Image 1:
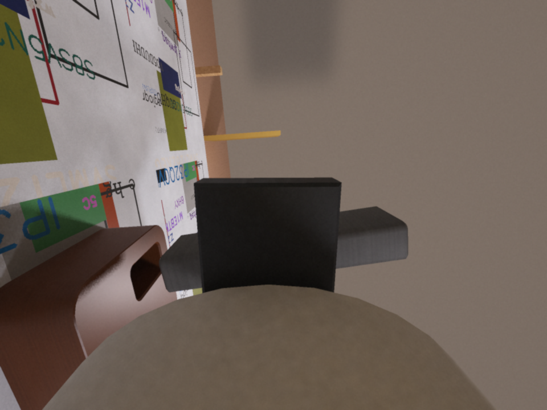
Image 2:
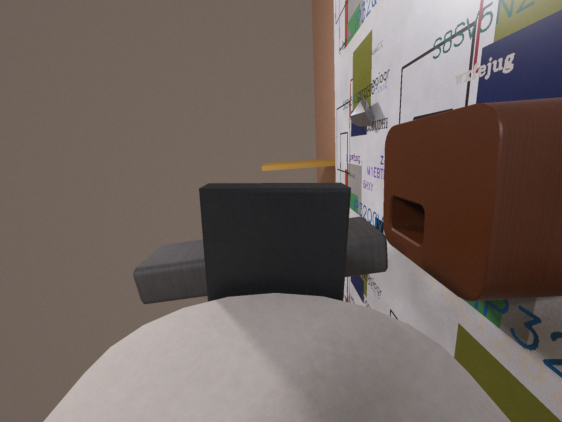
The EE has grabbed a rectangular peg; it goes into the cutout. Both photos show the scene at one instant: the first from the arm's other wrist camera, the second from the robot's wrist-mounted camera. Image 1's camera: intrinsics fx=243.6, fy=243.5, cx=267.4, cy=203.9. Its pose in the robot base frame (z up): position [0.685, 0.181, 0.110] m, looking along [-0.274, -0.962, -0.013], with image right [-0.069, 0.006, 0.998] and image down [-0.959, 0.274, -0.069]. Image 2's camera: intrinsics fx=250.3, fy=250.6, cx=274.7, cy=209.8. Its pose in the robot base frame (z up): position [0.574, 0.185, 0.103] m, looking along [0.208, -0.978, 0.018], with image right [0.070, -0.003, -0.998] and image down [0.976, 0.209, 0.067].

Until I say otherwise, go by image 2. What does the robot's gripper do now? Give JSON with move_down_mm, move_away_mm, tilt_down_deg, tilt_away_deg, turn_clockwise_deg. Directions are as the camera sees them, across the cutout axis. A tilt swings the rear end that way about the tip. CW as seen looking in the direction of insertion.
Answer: {"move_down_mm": -10.9, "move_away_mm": 5.8, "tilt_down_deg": -4, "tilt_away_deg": -2, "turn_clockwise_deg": -2}
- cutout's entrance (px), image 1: (149, 268)
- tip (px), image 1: (174, 261)
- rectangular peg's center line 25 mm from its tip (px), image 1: (218, 254)
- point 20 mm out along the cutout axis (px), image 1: (182, 266)
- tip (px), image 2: (374, 241)
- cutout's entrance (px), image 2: (404, 218)
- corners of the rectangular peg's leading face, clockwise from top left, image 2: (362, 217), (386, 236), (388, 270), (364, 244)
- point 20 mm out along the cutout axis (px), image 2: (368, 221)
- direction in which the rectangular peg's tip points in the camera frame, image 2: [0.99, -0.15, -0.04]
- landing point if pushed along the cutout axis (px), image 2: (412, 238)
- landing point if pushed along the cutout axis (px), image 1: (138, 263)
